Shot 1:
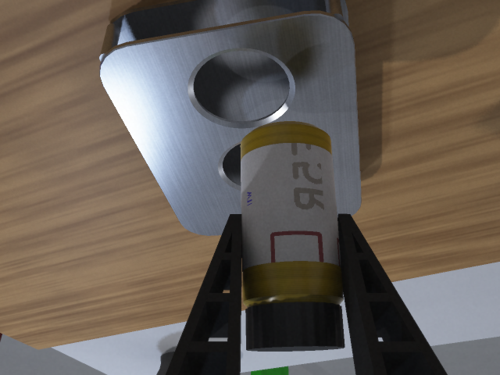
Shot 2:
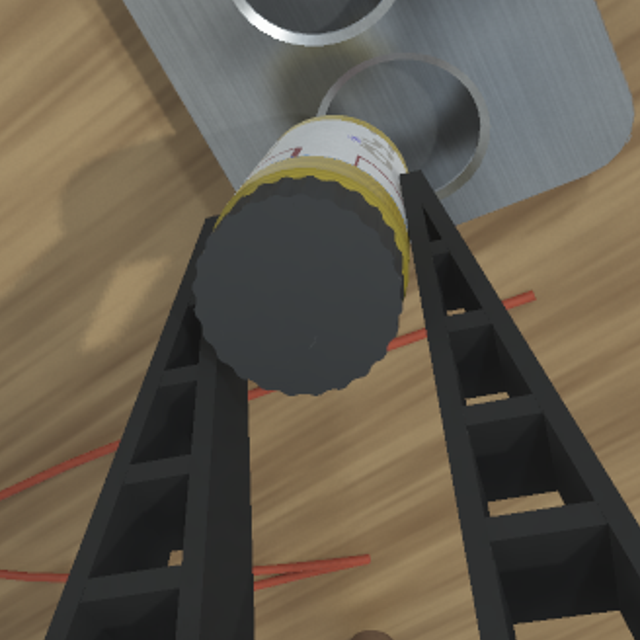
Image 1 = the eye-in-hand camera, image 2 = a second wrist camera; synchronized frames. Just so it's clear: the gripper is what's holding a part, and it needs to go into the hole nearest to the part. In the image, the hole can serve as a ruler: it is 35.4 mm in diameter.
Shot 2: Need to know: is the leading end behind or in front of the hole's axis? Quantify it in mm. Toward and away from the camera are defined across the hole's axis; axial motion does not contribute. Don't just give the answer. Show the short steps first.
Shot 2: leading end at (335, 187), hole at (401, 133)
Shot 1: leading end at (285, 139), hole at (241, 91)
Let g be the gap along the axis, d the offset away from shot 2's camera, and s the offset to the right in shot 2
s ≈ -15.2 mm
In shot 2 it looks 8.9 mm out along the axis: 0.44 g + 0.9 d + 0.07 s = 8.9
In shot 1 it looks 16.1 mm out along the axis: 0.68 g - 0.72 d - 0.11 s = 16.1
Solving: g = 21.7 mm, d = 0.5 mm
=> behind, 0.5 mm

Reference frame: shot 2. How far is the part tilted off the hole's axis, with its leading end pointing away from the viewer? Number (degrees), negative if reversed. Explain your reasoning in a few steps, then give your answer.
Leading end at (335, 187)
50 mm back along its center line: (310, 256)
If it were straight, that would be at (336, 336)
The difference has a component of 73.2 px toward the viewer
At about 5.17 px/mm, that's 73.2 / 5.17 = 14.2 mm
Its back end leans asin(14.2 / 50) = 16° that way, so its leading end points away from the viewer
=> 16

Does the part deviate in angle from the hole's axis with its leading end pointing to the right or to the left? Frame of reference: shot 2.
right

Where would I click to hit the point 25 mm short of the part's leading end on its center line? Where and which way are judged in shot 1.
(288, 208)

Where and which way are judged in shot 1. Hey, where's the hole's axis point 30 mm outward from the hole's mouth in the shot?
(241, 154)

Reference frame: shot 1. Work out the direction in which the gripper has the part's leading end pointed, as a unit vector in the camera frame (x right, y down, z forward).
[-0.02, -0.94, 0.34]

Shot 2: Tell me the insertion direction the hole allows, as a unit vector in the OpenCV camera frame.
[0.08, -0.44, 0.89]

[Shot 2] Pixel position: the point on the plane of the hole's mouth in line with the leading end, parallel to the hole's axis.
(334, 141)

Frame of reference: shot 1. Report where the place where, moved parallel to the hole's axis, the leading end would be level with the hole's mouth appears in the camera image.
(282, 95)

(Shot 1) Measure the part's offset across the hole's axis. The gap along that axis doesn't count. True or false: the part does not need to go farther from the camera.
True

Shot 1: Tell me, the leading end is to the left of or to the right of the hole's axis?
right

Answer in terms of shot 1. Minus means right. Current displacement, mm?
-14.9 mm
